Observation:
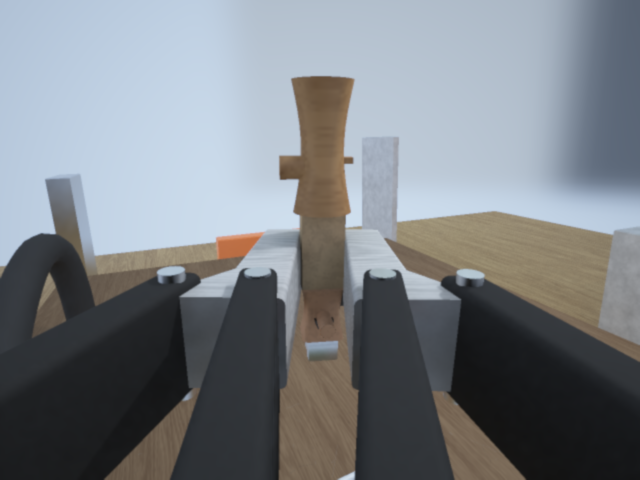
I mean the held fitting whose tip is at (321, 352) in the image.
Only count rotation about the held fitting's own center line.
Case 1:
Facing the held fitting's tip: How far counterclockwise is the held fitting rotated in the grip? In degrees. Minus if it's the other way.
-9

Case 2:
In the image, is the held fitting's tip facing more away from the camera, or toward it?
away

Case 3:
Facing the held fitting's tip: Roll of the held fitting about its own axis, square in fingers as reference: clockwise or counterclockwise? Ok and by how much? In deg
9° clockwise

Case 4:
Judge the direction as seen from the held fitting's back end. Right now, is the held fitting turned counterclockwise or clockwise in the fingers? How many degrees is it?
9° counterclockwise
